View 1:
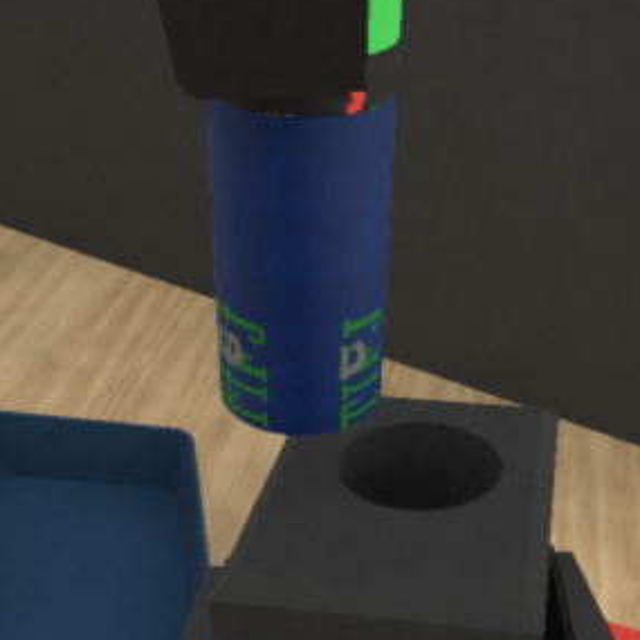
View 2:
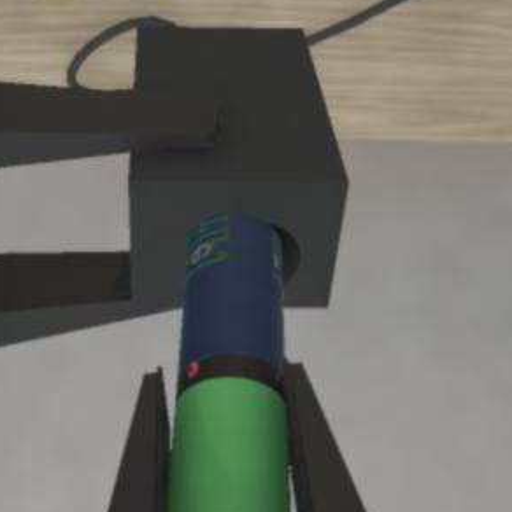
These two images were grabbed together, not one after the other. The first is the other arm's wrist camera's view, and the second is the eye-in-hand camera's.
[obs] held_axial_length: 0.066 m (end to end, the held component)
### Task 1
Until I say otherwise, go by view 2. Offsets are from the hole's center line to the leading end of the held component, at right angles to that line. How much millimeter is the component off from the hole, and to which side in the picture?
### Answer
3.7 mm to the left
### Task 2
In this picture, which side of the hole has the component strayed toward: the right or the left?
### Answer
It has strayed toward the left.
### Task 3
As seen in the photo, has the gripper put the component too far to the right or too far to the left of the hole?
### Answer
It has put it too far to the left.
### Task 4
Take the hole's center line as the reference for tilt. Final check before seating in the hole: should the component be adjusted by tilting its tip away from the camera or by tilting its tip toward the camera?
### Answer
It should be adjusted by tilting its tip 3° away from the camera.
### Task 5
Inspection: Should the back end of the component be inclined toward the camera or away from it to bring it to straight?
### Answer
The back end should be inclined 3° toward the camera.
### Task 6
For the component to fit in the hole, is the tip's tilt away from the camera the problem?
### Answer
No
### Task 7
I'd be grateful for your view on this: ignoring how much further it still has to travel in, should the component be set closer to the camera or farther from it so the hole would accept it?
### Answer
farther
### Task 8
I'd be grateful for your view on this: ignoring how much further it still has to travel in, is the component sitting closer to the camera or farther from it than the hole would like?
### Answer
closer
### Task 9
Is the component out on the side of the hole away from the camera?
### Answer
No
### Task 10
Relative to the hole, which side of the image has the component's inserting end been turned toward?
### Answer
Right
